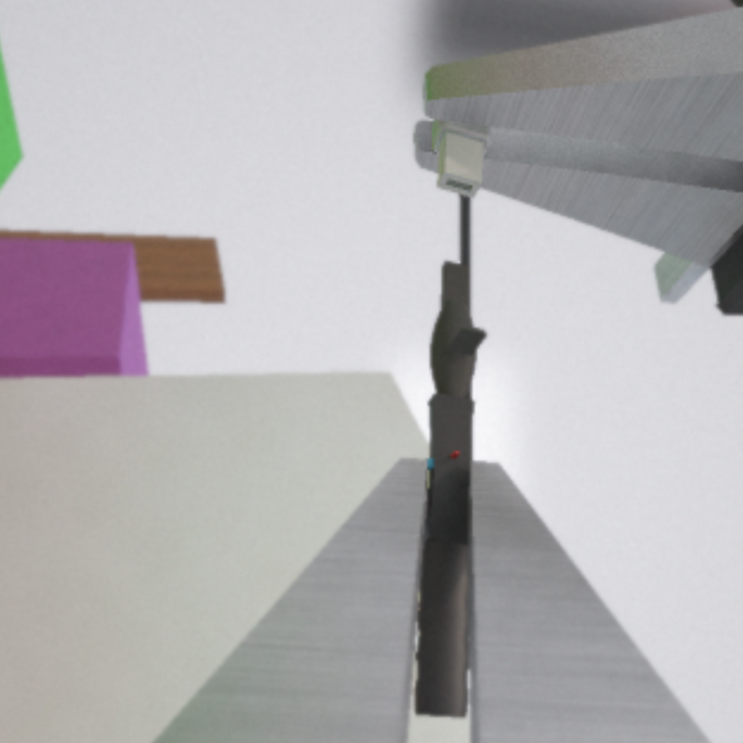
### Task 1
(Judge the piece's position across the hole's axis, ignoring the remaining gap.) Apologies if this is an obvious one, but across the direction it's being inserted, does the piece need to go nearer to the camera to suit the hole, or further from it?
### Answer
further
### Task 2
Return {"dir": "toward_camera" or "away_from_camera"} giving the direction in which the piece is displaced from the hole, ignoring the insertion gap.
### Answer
{"dir": "toward_camera"}
